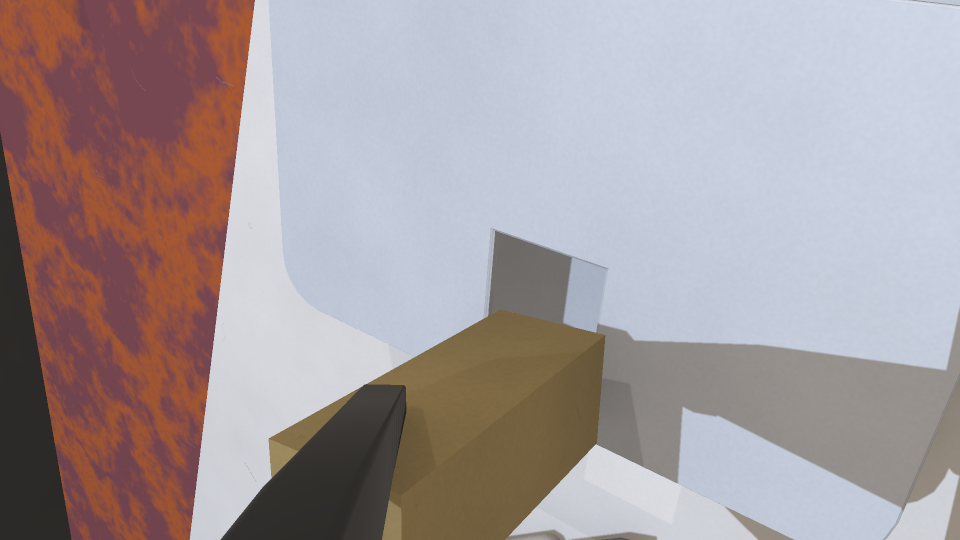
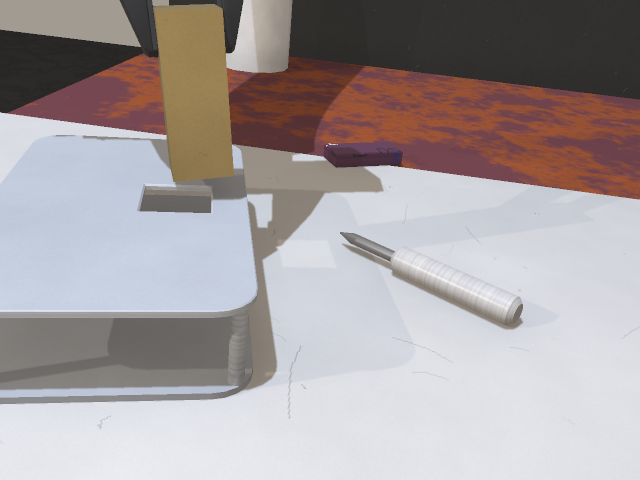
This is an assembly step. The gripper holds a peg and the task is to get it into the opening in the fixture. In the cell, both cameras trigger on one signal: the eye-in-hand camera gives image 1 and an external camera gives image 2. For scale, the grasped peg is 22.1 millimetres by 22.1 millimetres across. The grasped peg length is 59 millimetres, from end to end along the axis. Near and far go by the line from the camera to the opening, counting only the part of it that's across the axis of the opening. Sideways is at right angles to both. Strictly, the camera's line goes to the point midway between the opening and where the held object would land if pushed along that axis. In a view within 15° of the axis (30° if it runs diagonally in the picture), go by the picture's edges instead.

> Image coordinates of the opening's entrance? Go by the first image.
[539, 307]

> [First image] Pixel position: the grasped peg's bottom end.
[547, 375]

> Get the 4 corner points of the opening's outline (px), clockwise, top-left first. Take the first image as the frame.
[493, 231], [604, 270], [586, 382], [484, 338]

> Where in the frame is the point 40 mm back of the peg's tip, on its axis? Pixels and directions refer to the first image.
[422, 472]

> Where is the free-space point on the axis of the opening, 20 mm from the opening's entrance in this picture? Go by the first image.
[481, 347]

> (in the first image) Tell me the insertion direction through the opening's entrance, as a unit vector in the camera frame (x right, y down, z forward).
[0.59, -0.32, 0.74]

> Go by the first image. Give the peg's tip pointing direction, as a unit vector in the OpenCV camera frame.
[0.54, -0.25, 0.81]

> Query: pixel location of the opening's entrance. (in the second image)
[177, 197]

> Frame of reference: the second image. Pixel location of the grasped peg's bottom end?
[200, 169]

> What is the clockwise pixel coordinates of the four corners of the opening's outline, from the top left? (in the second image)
[145, 184], [211, 186], [211, 212], [138, 210]

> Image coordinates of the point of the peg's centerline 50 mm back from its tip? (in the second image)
[188, 33]

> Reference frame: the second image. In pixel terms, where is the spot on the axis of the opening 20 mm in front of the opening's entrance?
[177, 146]

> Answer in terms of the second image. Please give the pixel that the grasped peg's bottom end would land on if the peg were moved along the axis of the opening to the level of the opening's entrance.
[200, 190]

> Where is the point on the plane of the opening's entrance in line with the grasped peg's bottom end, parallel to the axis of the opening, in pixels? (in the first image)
[569, 357]

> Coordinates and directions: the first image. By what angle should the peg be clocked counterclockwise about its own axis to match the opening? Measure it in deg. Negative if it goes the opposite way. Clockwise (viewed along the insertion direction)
-7

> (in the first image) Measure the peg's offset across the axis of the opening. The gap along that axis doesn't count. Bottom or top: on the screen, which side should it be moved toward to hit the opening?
top

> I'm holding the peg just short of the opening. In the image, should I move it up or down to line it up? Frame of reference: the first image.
up

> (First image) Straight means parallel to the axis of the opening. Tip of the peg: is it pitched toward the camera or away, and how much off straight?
Away, 6°

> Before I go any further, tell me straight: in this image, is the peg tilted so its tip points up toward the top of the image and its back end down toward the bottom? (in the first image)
No

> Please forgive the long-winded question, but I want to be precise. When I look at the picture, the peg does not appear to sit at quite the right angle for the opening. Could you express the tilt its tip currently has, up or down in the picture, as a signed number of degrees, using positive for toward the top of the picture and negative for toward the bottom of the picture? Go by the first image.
-2°

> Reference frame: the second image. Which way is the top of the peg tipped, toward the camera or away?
away

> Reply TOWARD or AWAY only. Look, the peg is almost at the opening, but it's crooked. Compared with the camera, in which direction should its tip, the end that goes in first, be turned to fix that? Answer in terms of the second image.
AWAY

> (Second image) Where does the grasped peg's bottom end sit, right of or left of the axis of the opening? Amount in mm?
Right, 8.7 mm

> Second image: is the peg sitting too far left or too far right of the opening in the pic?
too far right

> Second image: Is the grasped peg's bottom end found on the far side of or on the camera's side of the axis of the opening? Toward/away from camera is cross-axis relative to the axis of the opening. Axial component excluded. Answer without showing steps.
Far side

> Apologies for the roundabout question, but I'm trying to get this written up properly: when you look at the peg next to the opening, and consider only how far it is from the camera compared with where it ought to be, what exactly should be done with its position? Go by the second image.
Move it closer to the camera
